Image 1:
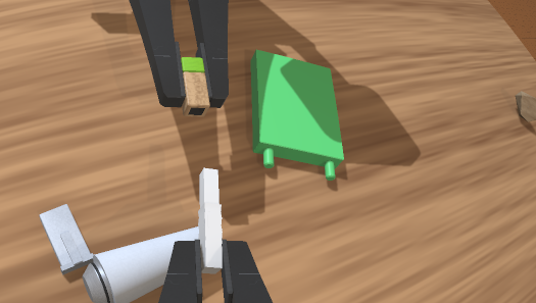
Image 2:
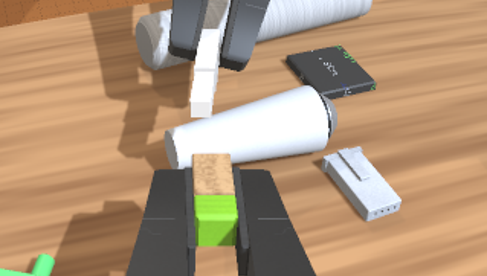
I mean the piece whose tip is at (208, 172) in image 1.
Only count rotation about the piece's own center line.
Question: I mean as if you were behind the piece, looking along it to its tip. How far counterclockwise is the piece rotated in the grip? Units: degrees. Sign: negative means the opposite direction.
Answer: -15
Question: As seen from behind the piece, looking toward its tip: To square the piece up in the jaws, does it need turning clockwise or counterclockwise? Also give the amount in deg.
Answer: 15° counterclockwise
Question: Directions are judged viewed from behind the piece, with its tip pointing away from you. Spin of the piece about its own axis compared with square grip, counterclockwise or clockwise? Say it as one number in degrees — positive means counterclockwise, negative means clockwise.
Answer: -15
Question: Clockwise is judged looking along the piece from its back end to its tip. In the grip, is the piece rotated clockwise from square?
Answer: Yes
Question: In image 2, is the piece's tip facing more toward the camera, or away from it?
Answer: Toward
